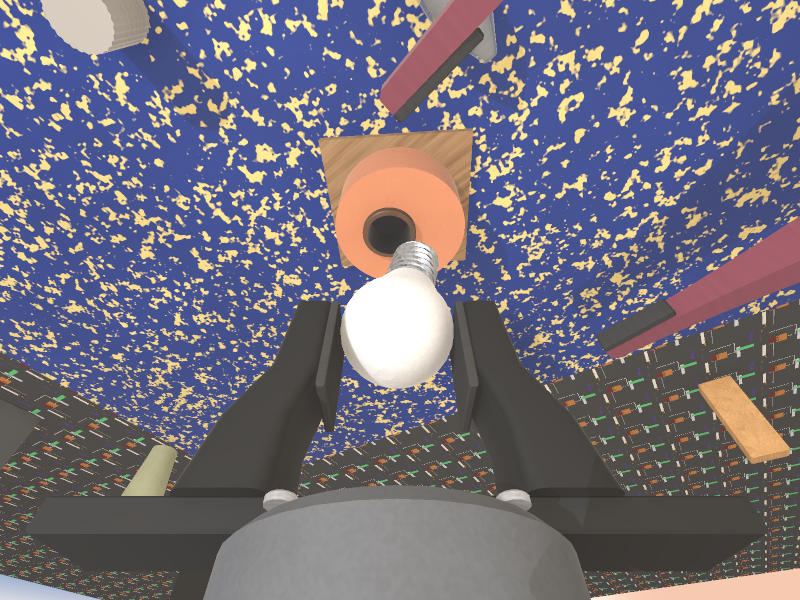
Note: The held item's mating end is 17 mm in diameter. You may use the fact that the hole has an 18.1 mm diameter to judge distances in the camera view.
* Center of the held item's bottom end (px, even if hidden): (416, 259)
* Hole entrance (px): (389, 235)
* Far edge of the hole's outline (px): (390, 253)
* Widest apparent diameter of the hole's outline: 44 px
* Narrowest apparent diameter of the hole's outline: 38 px
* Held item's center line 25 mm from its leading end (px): (404, 304)
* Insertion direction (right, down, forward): [0.00, -0.64, 0.77]
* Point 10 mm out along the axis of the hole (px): (389, 248)
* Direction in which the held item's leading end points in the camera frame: [0.19, -0.64, 0.75]
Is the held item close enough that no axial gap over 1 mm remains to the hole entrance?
No
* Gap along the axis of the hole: 0.0230 m
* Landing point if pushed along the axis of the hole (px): (414, 227)
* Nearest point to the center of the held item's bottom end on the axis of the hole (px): (388, 267)
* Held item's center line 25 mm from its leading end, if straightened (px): (419, 305)
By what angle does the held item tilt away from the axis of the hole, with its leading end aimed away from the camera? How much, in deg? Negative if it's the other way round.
-0.2
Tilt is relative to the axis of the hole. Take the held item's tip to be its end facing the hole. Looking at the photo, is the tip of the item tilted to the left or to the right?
To the right.
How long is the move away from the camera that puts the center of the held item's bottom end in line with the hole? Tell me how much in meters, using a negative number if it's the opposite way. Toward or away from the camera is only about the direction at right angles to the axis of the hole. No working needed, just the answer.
0.0032
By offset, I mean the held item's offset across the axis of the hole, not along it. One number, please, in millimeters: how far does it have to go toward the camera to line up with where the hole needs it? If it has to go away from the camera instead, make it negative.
-3.2 mm
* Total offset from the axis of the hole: 0.0106 m
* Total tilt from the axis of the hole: 10.7°
